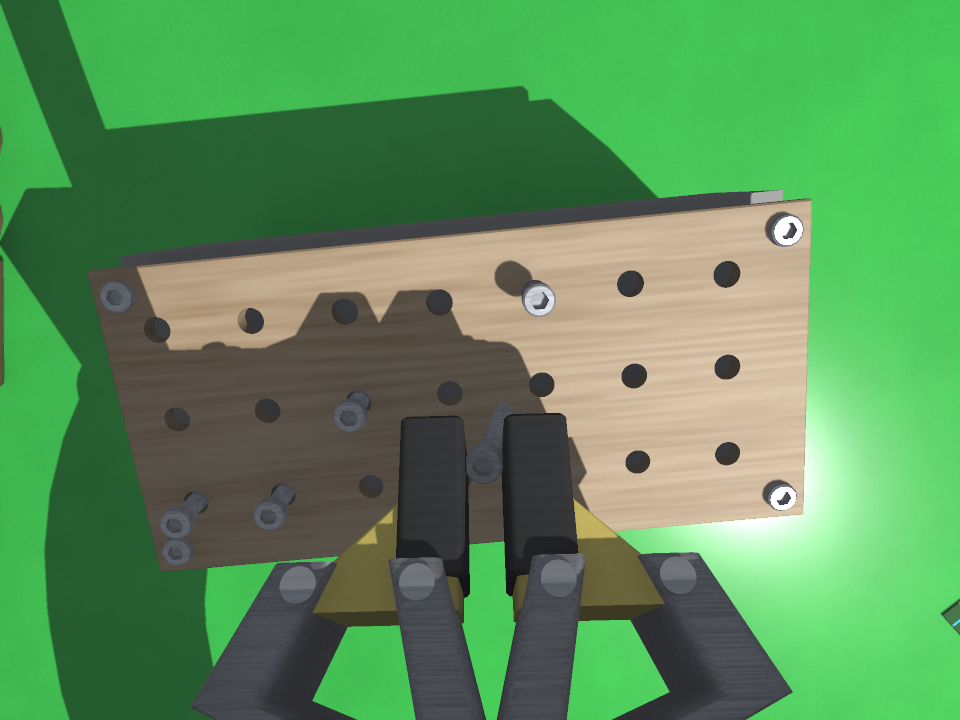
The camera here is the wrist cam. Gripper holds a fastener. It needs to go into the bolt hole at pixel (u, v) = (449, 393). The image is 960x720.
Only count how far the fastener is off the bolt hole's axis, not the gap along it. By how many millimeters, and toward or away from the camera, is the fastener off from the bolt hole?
2.2 mm away from the camera.

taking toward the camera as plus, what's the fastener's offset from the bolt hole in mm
-2.2 mm

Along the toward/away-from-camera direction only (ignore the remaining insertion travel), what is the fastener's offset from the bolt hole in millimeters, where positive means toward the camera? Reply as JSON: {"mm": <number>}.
{"mm": -2.2}

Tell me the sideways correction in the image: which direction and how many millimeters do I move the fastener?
Left, 11.2 mm

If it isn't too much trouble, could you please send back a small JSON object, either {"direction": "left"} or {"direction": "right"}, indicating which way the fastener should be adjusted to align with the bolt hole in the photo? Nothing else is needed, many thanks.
{"direction": "left"}

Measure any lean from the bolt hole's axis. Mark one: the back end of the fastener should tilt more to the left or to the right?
right

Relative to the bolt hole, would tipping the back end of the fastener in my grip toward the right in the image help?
Yes
